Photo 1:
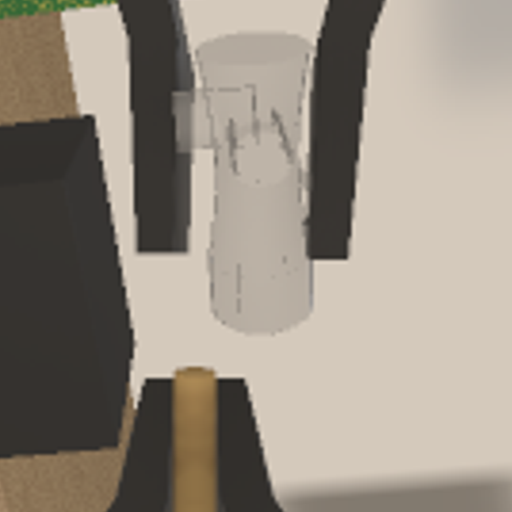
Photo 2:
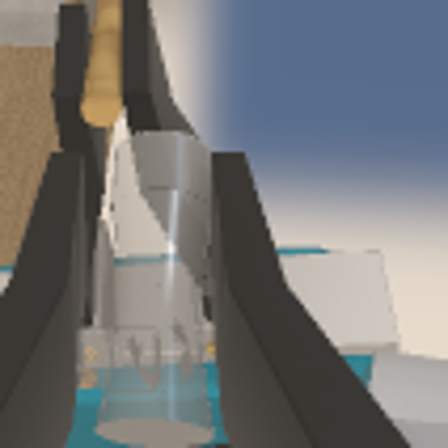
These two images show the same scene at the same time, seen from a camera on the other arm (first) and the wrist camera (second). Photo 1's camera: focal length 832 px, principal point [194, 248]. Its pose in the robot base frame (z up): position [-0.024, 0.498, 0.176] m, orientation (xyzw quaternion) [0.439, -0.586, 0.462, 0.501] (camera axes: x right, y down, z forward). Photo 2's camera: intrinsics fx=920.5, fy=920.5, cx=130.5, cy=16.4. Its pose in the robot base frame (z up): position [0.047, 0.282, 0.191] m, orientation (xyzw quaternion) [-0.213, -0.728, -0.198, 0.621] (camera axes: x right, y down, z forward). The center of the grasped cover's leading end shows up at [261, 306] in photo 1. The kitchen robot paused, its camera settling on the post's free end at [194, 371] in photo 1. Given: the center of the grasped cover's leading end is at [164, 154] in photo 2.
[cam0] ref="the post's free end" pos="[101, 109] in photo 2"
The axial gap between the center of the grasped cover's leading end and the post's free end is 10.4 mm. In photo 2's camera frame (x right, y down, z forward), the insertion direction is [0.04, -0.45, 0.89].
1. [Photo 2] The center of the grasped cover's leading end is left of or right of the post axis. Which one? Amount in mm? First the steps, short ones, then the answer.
Leading end at [164, 154], post at [101, 109]
Gap along the axis ≈ 10.4 mm
Pushed straight on, it lands at [165, 116]
Its miss has a component of 64.0 px right
Scale that way ≈ 6.22 px/mm
Offset = 64.0 / 6.22 = 10.3 mm
Final answer: 10.3 mm right
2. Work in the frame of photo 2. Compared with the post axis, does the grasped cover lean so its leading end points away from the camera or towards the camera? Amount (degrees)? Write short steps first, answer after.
If it were straight, the grasped cover would be seen about 35° from end-on
It's seen about 61° from end-on
Its tail end leans 61 - 35 = 26° away from the camera, so its leading end points towards the camera
Final answer: 26° towards
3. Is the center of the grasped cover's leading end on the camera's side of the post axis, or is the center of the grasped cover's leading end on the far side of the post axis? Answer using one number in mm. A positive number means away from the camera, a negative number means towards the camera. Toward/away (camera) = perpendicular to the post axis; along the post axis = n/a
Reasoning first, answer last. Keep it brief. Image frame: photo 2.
Photo 2: leading end at [164, 154], post at [101, 109]
Photo 1: leading end at [261, 306], post at [194, 371]
Let g be the gap along the axis, d the offset away from photo 2's camera, and s the offset to the right in photo 2
s ≈ 10.3 mm
In photo 2 it looks 5.5 mm out along the axis: 0.54 g + 0.84 d - 0.05 s = 5.5
In photo 1 it looks 9.7 mm out along the axis: 0.98 g - 0.21 d - 0.04 s = 9.7
Solving: g = 10.4 mm, d = 0.5 mm
Final answer: 0.5
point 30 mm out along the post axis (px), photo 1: [194, 175]
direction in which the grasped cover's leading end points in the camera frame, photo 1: [0.07, 0.87, 0.49]
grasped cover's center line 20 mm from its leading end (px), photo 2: [159, 283]
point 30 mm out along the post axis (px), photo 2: [86, 233]
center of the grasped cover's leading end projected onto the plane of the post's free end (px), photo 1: [261, 374]
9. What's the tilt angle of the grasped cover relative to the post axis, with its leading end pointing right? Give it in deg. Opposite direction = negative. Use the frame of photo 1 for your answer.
3
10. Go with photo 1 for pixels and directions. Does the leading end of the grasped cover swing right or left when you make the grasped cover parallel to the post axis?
left
